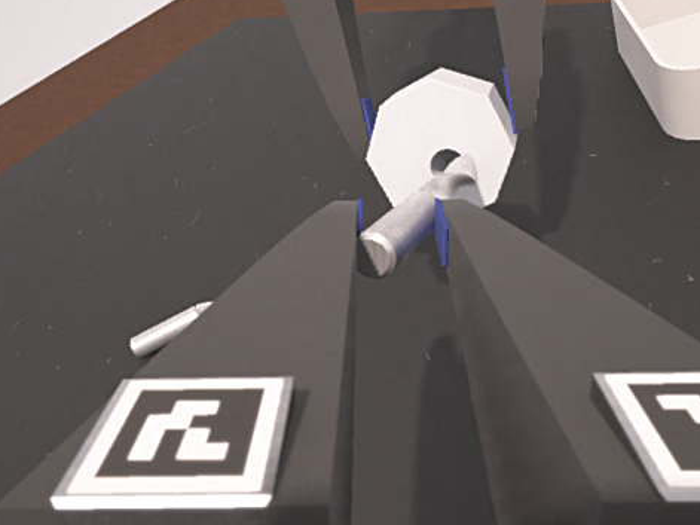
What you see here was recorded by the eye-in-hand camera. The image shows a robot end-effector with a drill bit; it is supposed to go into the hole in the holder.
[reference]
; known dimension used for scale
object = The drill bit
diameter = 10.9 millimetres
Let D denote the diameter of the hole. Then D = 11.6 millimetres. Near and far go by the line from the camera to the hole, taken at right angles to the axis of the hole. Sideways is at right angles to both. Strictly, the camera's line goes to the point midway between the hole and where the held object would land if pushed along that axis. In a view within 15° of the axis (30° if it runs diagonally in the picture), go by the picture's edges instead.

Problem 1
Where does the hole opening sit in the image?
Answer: (447, 166)
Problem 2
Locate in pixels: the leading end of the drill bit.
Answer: (468, 169)
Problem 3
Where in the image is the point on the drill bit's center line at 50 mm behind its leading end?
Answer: (418, 215)
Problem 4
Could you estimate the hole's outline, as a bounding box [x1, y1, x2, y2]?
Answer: [430, 148, 465, 182]
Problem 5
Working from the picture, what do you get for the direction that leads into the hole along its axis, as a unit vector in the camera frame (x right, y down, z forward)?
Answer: [0.25, -0.37, 0.89]
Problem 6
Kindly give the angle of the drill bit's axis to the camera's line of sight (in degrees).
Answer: 20°
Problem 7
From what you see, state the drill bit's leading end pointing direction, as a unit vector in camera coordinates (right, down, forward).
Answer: [0.40, -0.32, 0.86]
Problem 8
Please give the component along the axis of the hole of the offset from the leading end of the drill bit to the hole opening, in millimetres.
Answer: 0.6 mm
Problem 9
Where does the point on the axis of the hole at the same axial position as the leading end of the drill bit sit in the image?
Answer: (447, 166)
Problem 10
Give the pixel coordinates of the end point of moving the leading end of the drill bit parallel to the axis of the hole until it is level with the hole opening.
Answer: (468, 169)
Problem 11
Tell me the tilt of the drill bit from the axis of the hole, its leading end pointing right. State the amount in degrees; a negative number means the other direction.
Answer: 9
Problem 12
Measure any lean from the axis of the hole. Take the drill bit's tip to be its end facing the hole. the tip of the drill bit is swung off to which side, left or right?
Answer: right
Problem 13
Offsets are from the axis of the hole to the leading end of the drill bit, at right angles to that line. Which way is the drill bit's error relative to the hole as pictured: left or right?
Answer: Right
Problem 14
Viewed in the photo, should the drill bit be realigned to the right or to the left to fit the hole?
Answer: Left
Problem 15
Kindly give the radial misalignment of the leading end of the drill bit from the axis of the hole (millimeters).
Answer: 7.0 mm
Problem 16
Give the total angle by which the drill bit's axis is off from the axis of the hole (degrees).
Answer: 9°
